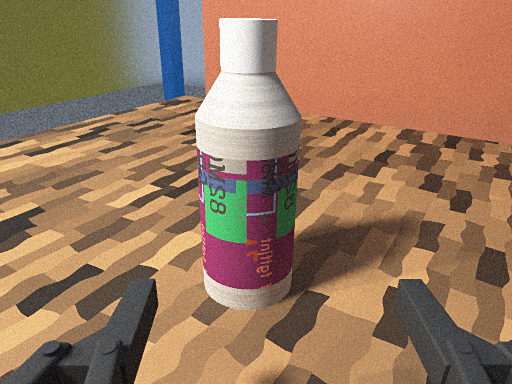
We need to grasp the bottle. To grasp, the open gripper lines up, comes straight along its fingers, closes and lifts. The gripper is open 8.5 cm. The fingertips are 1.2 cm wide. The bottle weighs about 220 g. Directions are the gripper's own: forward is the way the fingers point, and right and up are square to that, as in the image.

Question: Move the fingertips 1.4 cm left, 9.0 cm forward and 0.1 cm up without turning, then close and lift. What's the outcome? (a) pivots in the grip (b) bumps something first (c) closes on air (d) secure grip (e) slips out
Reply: d

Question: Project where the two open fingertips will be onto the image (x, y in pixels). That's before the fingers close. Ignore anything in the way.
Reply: (167, 185) and (318, 186)

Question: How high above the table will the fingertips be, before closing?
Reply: 6.9 cm

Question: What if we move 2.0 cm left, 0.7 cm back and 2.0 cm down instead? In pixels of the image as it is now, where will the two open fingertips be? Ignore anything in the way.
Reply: (102, 349) and (339, 349)

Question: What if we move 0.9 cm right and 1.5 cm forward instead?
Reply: (188, 267) and (406, 268)

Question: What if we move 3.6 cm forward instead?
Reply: (175, 237) and (368, 238)

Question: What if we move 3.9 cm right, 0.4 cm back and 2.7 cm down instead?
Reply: (267, 357) and (492, 356)
